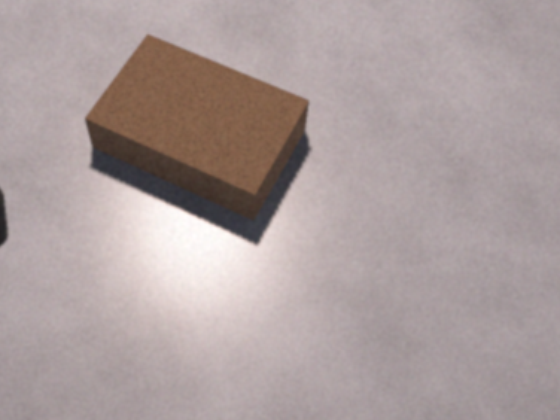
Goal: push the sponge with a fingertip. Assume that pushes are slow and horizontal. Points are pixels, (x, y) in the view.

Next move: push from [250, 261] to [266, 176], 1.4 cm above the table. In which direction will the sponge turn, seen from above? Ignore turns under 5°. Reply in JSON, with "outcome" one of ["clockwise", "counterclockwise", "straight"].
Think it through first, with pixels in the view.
In the view, it goes mostly up.
The center of mass is at [198, 124].
The push's line passes right of the center of mass.
Pushing up, right of the center of mass, turns it counterclockwise.
Answer: {"outcome": "counterclockwise"}
